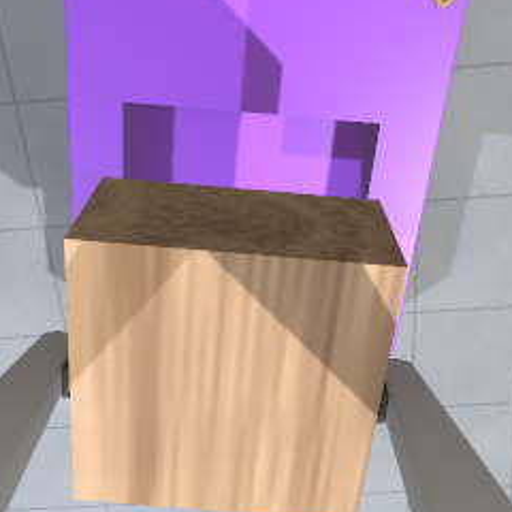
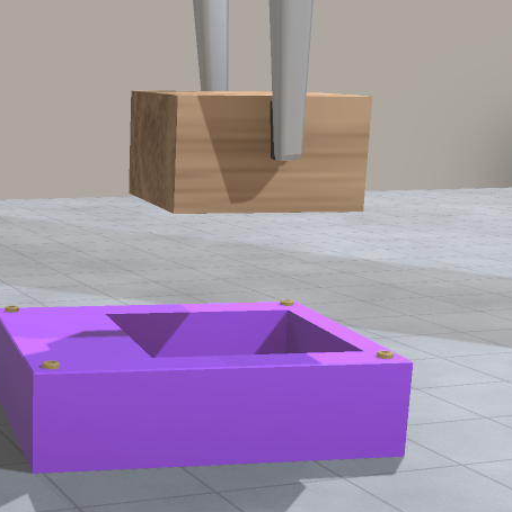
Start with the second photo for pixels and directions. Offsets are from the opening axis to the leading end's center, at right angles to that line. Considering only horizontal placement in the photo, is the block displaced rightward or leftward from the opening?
It's displaced rightward.
